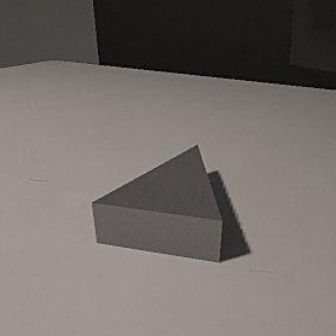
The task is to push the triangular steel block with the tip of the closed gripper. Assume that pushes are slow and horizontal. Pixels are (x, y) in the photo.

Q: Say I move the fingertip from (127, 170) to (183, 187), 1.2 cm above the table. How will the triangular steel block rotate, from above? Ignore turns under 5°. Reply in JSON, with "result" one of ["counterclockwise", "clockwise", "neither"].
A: {"result": "clockwise"}
